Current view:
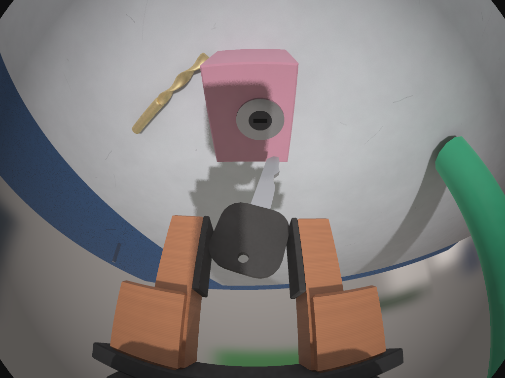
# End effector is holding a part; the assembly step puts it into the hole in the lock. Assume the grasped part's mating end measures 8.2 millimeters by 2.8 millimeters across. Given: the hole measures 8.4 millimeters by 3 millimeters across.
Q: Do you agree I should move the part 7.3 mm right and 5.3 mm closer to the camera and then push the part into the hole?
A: Not yet. That move goes the wrong way. Tilt the part's rear end 16 deg right and 3 deg closer to the camera, pivoting on its tip. Roll it 2 deg counterclockwise, as seen from its rear end. Shift the part 7.3 mm left and 5.3 mm closer to the camera. Then push it straight in.
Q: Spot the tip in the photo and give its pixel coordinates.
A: (276, 158)
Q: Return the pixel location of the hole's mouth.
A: (260, 120)
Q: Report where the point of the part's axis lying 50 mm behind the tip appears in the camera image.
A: (244, 253)
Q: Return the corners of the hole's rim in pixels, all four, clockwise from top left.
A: (253, 118), (267, 118), (267, 123), (253, 123)
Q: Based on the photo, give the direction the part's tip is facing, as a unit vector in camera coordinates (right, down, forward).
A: [0.29, -0.78, 0.56]
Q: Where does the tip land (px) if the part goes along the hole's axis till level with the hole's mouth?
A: (272, 127)
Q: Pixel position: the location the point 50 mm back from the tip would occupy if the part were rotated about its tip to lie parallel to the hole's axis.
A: (283, 255)
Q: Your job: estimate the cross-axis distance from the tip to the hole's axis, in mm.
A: 9.0 mm
